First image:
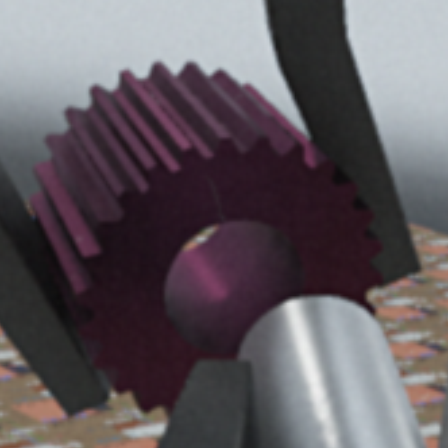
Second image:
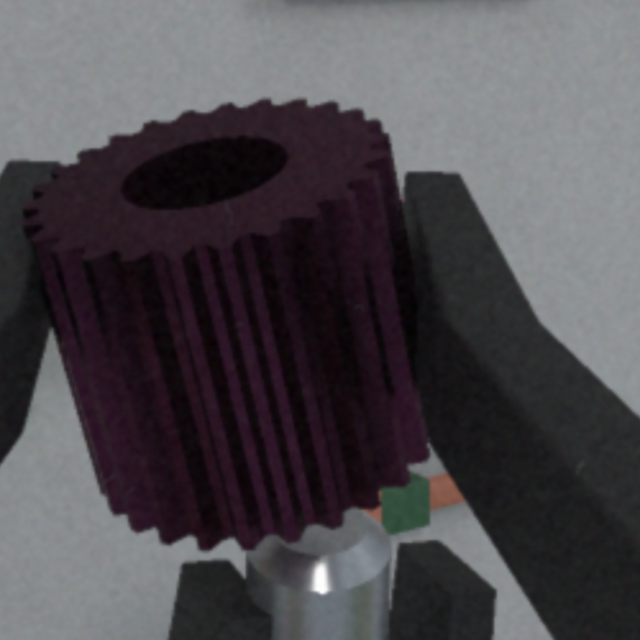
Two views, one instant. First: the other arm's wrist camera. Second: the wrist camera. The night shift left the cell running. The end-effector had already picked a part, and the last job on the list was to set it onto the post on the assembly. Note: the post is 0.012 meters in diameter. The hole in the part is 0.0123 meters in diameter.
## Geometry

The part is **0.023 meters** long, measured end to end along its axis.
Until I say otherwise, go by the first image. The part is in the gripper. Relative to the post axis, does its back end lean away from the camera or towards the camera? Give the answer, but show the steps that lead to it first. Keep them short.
Leading end at (235, 288)
20 mm back along its center line: (176, 206)
If it were straight, that would be at (212, 188)
The difference has a component of 7.0 px away from the camera
At about 9.49 px/mm, that's 7.0 / 9.49 = 0.7 mm
Its back end leans asin(0.7 / 20) = 2° that way, so its leading end points towards the camera
So: Away

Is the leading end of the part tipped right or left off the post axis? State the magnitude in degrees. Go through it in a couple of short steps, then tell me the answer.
Leading end at (235, 288)
20 mm back along its center line: (176, 206)
If it were straight, that would be at (212, 188)
The difference has a component of 39.7 px left
At about 10.51 px/mm, that's 39.7 / 10.51 = 3.8 mm
Its back end leans asin(3.8 / 20) = 11° that way, so its leading end points right
So: 11° right

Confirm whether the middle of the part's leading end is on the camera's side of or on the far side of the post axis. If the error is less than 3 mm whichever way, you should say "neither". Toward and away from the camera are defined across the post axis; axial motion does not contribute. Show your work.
The first image: leading end at (235, 288), post at (309, 350)
The second image: leading end at (267, 439), post at (318, 524)
Let g be the gap along the axis, d the offset away from the first image's camera, and s the offset to the right in the first image
s ≈ -4.5 mm
In the first image it looks 6.7 mm out along the axis: 0.54 g - 0.84 d - 0.03 s = 6.7
In the second image it looks 6.3 mm out along the axis: 0.8 g + 0.58 d + 0.14 s = 6.3
Solving: g = 9.8 mm, d = -1.5 mm
So: neither

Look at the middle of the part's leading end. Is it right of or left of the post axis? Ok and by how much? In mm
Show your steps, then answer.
Leading end at (235, 288), post at (309, 350)
Gap along the axis ≈ 9.8 mm
Pushed straight on, it lands at (249, 348)
Its miss has a component of 57.1 px left
Scale that way ≈ 12.62 px/mm
Offset = 57.1 / 12.62 = 4.5 mm
So: 4.5 mm left
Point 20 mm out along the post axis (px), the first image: (275, 237)
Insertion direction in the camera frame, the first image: [0.18, 0.50, -0.85]
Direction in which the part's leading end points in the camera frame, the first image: [0.35, 0.41, -0.84]
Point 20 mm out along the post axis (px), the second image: (320, 308)
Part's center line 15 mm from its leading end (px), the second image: (227, 270)
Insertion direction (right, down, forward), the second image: [0.01, 0.92, 0.40]
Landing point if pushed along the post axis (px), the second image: (267, 542)
